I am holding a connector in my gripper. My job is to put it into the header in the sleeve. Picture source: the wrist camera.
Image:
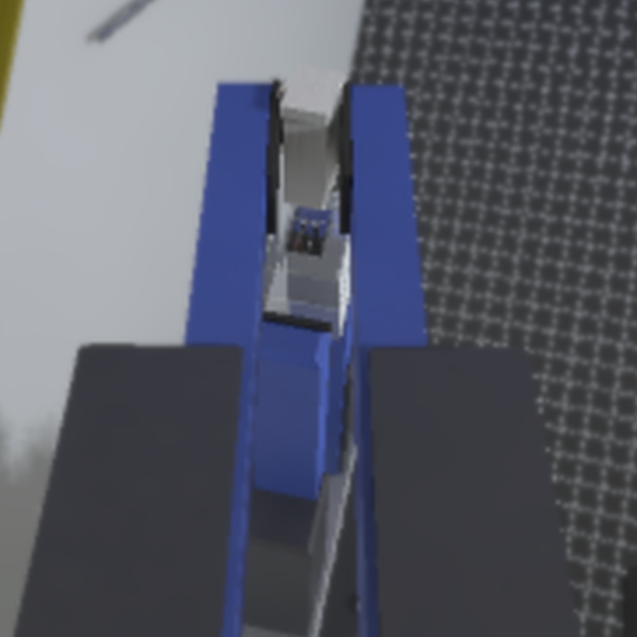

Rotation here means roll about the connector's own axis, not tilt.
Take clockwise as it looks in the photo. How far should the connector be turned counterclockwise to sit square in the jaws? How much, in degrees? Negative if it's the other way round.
14.5

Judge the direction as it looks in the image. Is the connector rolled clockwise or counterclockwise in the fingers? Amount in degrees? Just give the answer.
Clockwise, 14.5 degrees

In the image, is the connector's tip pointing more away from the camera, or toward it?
Away

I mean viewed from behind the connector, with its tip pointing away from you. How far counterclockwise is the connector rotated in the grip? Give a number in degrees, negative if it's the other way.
-14.5
